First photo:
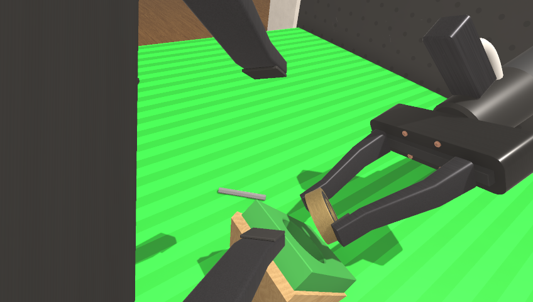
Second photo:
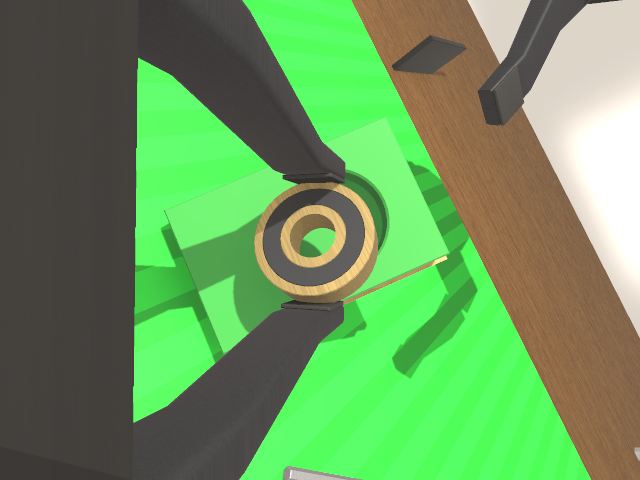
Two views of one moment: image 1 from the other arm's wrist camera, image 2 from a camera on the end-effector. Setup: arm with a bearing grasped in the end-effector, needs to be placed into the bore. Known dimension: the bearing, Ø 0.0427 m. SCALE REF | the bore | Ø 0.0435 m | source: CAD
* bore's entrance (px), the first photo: [304, 239]
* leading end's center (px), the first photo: [317, 218]
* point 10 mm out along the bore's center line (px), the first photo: [313, 230]
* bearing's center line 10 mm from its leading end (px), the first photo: [328, 213]
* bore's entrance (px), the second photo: [335, 221]
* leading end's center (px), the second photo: [320, 248]
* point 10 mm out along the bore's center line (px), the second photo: [336, 218]
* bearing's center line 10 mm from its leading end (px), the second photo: [314, 238]
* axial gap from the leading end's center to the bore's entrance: 17 mm
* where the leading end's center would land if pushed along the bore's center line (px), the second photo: [320, 250]
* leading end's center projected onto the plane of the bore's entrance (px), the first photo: [302, 233]

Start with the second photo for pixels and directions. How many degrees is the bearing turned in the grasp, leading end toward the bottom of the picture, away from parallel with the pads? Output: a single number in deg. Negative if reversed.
20.5

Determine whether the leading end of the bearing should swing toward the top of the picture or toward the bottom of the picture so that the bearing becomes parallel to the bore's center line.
up

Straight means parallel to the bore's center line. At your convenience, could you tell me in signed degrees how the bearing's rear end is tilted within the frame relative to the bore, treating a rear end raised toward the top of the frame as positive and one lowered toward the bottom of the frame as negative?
+15.9°

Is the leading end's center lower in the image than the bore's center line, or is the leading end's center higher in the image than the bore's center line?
lower

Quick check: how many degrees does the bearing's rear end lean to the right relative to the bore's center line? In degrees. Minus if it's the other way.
-13.2

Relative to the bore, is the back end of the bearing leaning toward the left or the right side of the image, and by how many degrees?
Toward the left side, 13.2 degrees

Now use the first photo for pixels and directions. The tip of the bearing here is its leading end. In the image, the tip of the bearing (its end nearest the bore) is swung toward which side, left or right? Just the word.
left

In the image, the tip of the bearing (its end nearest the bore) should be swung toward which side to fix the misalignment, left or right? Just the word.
right
